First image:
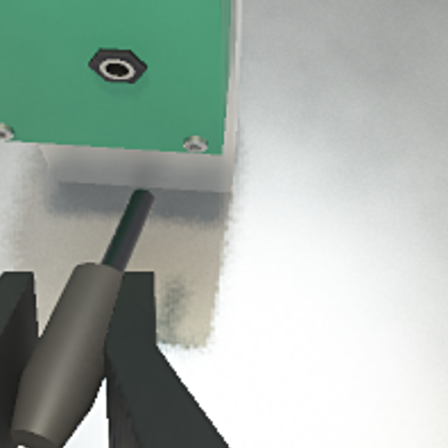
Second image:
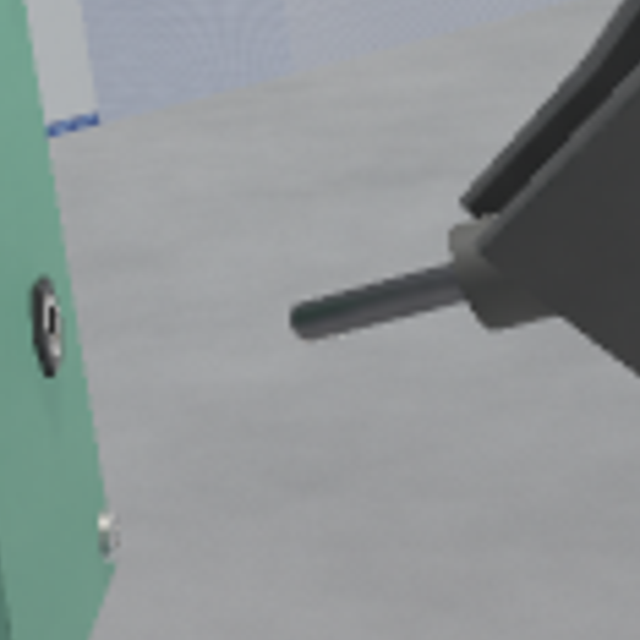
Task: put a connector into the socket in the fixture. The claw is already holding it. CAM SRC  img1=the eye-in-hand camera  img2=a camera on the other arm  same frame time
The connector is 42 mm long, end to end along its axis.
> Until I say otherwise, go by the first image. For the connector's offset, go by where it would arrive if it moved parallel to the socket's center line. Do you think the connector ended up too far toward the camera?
No
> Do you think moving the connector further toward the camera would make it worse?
No
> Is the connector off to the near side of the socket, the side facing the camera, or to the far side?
far
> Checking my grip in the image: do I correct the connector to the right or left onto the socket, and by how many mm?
Left, 8 mm
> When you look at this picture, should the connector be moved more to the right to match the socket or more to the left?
left
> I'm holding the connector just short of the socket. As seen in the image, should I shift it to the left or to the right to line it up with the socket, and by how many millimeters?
To the left, 8 mm
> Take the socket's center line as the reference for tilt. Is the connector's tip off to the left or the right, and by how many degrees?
The right, 13°
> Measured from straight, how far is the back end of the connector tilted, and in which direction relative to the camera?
13°, toward the camera
